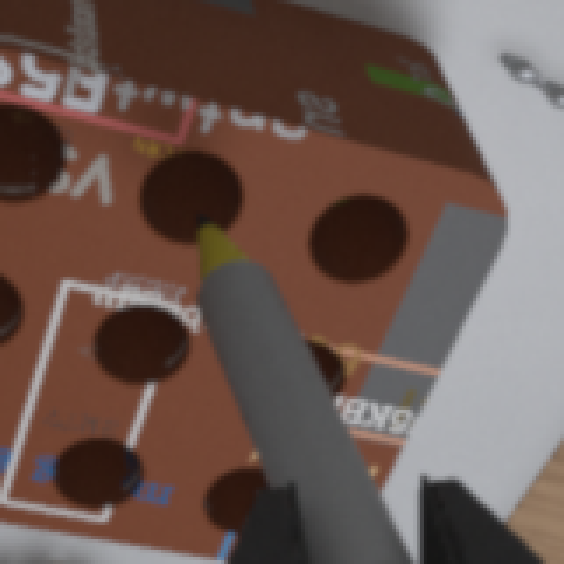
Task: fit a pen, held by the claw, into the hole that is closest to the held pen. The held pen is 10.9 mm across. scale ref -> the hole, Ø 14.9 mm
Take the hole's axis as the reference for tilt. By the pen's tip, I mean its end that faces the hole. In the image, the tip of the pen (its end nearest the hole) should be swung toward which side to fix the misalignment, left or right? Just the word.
right
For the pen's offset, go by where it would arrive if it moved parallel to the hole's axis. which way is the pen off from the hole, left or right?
right
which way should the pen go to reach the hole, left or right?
left
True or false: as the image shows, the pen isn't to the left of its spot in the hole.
True
